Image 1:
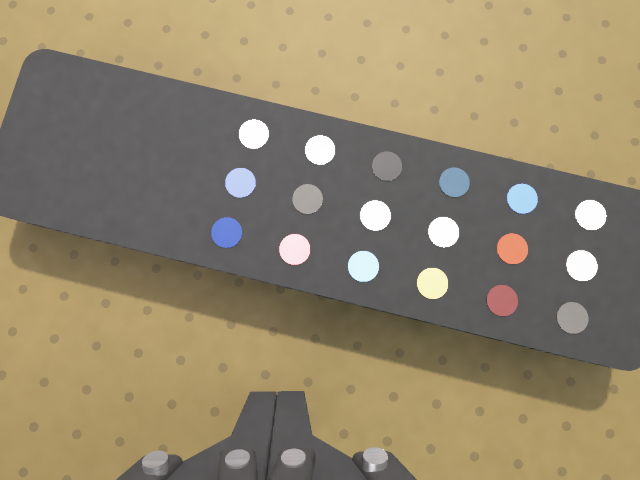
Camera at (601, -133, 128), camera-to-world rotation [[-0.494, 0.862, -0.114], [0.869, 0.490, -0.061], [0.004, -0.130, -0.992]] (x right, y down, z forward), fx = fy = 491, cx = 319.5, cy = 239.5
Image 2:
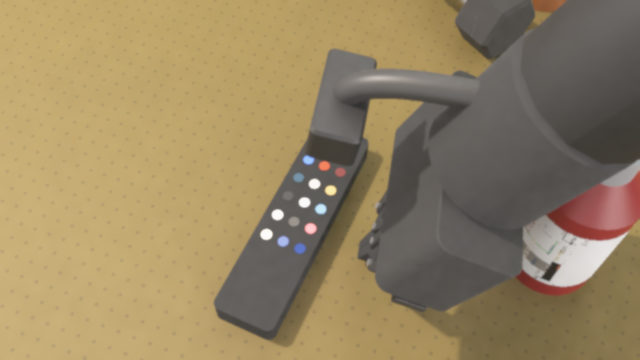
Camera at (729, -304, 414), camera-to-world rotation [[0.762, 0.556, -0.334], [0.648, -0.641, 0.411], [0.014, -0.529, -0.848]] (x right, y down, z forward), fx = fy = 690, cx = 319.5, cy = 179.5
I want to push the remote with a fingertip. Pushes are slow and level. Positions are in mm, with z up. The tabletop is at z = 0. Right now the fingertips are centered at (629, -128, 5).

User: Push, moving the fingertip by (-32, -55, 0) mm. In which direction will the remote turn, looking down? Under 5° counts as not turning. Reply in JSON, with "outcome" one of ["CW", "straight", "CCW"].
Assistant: {"outcome": "CW"}
